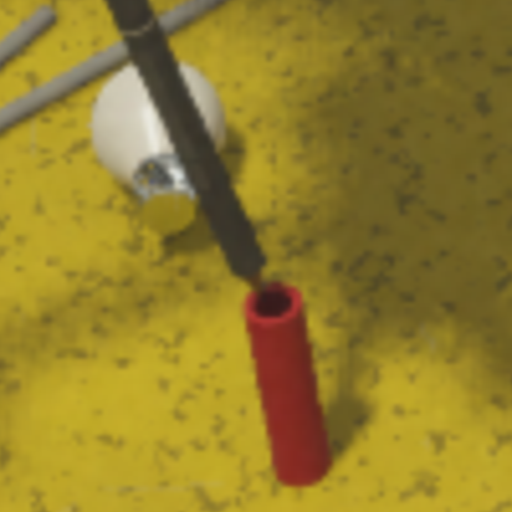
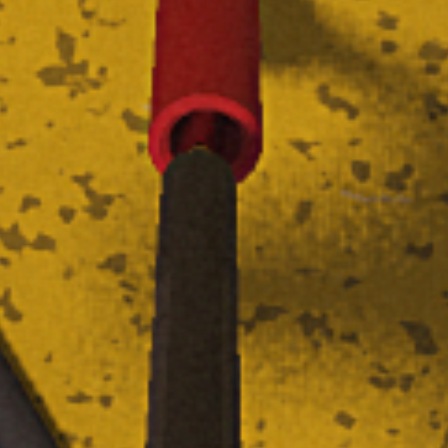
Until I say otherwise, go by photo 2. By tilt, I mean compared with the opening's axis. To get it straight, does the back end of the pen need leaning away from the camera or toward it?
Away from the camera
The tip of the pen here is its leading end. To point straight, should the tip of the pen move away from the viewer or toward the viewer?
toward
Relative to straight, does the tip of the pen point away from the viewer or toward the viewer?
away
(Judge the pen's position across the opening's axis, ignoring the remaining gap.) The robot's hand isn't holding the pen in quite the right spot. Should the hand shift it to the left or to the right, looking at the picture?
It should shift it to the right.
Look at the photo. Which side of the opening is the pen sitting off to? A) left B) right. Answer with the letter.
A
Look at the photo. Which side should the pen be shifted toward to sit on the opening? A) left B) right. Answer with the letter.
B
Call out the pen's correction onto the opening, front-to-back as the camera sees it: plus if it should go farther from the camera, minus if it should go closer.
+2 mm
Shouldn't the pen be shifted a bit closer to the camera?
No
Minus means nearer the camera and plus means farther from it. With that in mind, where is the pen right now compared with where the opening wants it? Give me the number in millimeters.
-2 mm
